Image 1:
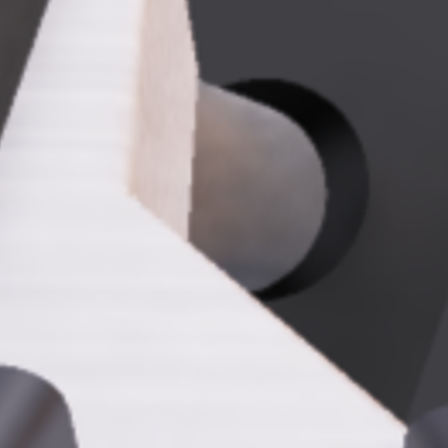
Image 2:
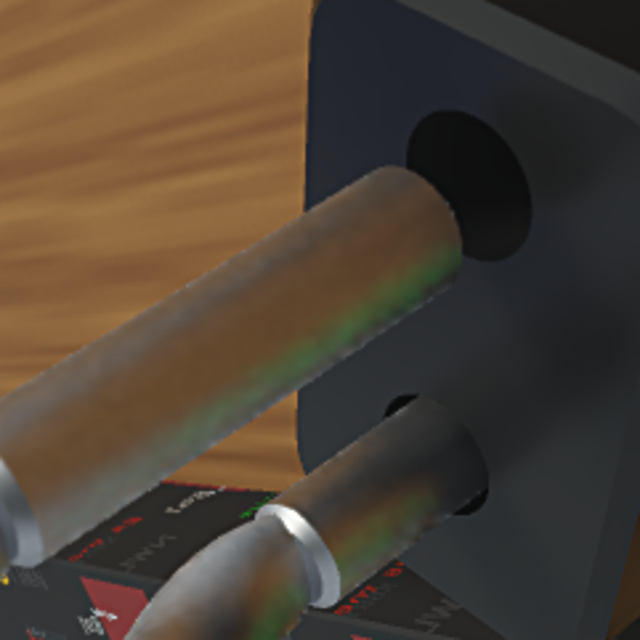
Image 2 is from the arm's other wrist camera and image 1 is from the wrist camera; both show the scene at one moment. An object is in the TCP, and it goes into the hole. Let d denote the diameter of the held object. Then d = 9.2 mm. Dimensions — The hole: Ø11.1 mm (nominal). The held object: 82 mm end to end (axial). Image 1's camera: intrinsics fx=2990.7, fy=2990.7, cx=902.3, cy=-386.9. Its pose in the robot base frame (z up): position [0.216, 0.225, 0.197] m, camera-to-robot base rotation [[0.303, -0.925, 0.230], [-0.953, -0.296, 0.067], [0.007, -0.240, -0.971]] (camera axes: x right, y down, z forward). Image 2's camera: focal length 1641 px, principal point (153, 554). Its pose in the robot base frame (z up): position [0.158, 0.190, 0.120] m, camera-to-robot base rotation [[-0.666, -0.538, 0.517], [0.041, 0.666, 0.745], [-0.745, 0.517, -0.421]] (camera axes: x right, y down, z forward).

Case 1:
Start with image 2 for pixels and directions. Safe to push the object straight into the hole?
Yes. It's lined up and straight, so guide it straight in.
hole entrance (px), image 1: (259, 189)
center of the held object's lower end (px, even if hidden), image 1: (234, 198)
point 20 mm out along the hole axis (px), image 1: (166, 165)
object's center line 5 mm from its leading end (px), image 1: (212, 193)
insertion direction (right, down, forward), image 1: [-0.01, 0.24, 0.97]
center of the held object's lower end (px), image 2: (418, 225)
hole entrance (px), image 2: (467, 187)
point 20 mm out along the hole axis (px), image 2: (255, 322)
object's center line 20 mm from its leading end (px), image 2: (196, 367)
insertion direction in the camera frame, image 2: [0.74, -0.52, 0.42]
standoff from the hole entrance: 5.7 mm
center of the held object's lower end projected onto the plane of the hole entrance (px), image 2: (475, 188)
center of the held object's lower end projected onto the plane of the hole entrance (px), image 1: (258, 204)
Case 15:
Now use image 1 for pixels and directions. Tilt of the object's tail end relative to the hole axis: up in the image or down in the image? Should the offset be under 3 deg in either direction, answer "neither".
neither
